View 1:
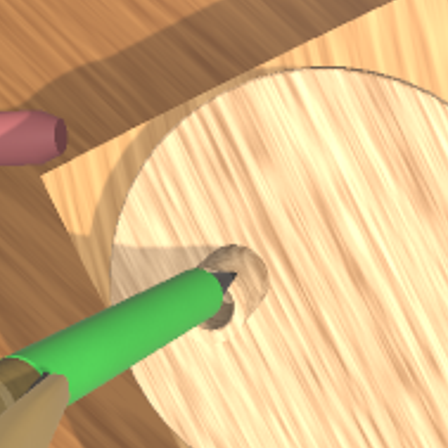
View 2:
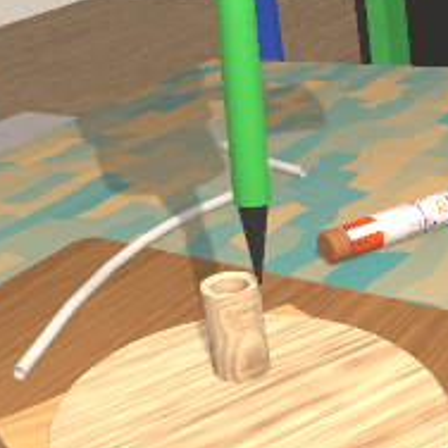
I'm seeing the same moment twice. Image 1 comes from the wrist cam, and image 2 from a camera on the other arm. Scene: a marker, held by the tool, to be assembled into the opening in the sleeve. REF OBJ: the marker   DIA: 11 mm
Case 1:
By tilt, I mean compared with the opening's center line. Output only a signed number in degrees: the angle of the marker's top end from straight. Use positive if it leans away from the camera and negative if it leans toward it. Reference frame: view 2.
5
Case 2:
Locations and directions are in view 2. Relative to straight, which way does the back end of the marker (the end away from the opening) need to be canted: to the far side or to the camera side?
Camera side
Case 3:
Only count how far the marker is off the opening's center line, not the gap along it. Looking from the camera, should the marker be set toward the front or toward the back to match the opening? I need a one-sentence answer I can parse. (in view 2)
It should be set toward the back.
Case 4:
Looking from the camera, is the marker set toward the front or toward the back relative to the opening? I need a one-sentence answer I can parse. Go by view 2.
It is set toward the front.
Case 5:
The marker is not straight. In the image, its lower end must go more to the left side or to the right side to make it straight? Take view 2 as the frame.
right
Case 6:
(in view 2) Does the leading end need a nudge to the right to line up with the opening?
no
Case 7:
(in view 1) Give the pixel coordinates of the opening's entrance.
(208, 306)
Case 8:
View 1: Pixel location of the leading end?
(234, 274)
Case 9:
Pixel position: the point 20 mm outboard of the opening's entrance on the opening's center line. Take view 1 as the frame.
(186, 330)
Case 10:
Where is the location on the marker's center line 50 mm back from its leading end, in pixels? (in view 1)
(153, 318)
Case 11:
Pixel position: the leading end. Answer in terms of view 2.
(259, 284)
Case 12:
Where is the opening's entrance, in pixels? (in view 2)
(229, 284)
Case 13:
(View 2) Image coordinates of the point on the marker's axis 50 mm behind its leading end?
(245, 118)
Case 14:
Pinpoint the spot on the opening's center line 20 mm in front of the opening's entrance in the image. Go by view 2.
(220, 223)
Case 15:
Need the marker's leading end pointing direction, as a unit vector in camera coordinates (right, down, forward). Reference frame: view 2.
[0.11, 0.98, 0.14]
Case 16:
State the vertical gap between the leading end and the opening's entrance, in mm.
2 mm
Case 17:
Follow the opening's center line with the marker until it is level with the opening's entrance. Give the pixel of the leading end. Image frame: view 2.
(260, 290)
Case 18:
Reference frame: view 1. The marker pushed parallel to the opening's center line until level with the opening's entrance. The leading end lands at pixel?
(236, 272)
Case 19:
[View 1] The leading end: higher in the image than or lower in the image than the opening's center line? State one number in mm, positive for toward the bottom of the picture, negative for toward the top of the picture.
-8
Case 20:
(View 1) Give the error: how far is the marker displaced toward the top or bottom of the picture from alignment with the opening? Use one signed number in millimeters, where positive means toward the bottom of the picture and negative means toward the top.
-8 mm
